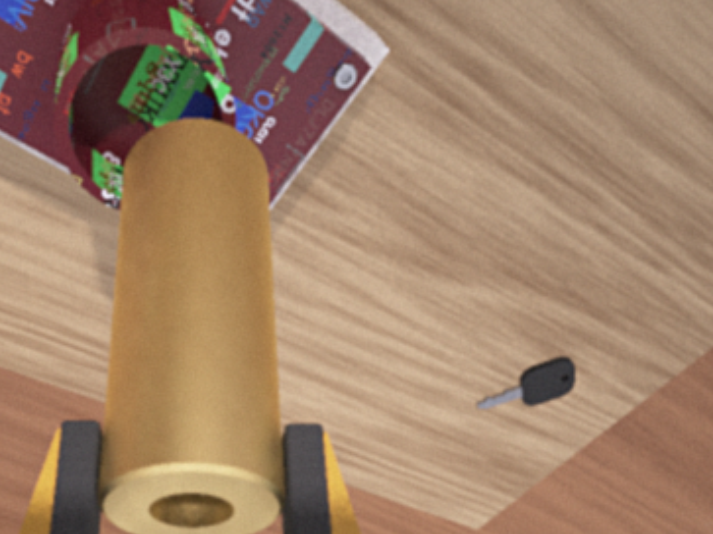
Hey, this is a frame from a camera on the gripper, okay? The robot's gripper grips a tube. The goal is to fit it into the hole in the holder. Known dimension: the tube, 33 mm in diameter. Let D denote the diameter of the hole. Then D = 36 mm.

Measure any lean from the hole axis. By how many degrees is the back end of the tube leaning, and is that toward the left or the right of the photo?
8°, toward the left.
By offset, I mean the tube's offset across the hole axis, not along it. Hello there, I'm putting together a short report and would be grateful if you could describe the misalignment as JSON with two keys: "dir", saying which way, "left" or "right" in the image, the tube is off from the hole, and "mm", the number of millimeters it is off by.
{"dir": "right", "mm": 9.2}
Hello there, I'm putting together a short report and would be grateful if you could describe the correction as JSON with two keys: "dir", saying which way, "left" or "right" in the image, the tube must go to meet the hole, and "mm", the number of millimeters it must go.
{"dir": "left", "mm": 9.2}
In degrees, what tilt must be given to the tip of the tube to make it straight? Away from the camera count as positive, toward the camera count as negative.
+14°
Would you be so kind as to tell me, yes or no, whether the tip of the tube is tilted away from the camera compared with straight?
No
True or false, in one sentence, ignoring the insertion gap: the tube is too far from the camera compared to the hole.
True, it is too far from the camera.
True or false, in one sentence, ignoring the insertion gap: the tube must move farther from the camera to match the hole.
False, it must not move farther from the camera.
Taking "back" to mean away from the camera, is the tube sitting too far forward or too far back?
too far back
